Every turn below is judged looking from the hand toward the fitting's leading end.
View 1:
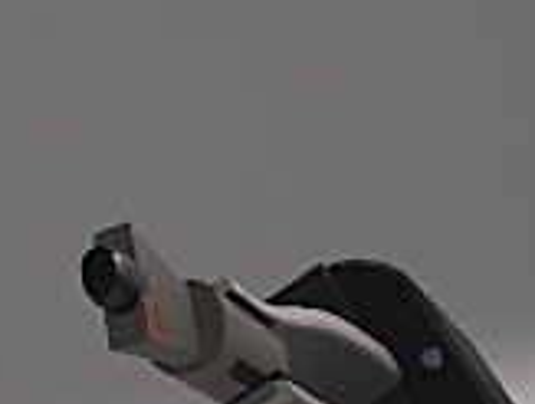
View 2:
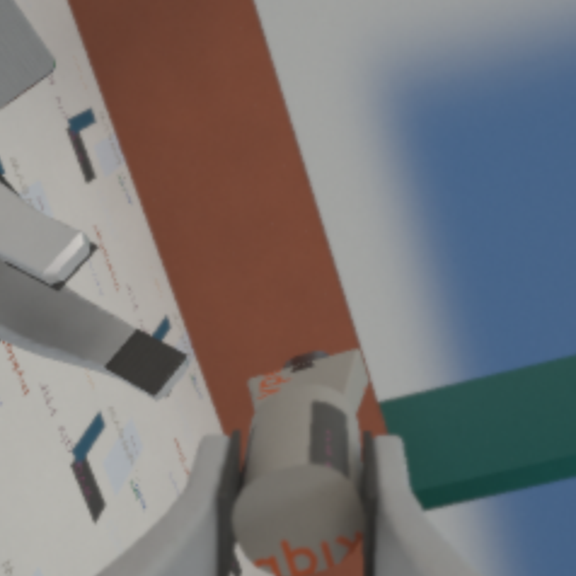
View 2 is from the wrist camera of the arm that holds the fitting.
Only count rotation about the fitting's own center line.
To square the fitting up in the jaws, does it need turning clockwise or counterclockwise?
Clockwise
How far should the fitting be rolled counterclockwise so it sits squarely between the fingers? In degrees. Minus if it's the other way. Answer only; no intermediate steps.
-17
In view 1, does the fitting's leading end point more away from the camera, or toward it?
Toward
